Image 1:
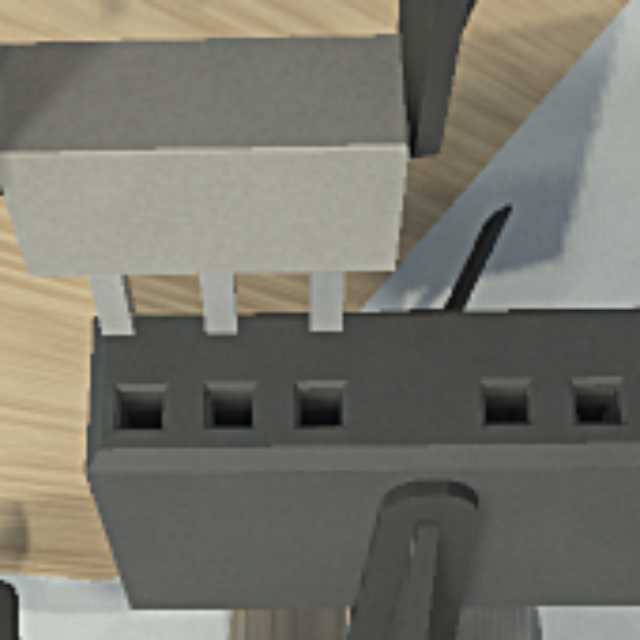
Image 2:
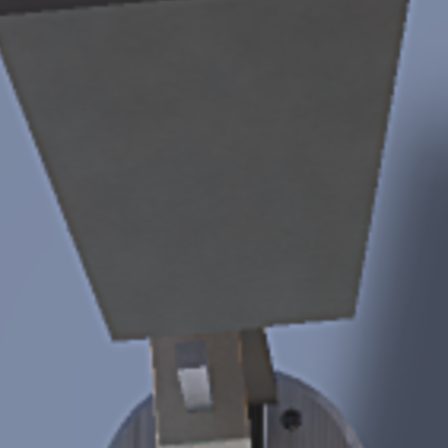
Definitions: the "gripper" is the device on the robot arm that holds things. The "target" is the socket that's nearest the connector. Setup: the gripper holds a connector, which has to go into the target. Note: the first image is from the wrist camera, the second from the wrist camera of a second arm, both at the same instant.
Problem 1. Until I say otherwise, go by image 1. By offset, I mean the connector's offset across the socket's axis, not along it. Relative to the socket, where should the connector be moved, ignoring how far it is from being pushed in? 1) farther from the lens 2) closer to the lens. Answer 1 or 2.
1

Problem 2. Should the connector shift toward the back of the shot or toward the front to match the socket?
Toward the back

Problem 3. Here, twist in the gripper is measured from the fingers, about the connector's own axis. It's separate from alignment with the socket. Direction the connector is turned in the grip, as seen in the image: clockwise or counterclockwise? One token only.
clockwise

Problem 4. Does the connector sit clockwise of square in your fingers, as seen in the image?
Yes

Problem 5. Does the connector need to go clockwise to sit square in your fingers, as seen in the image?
No
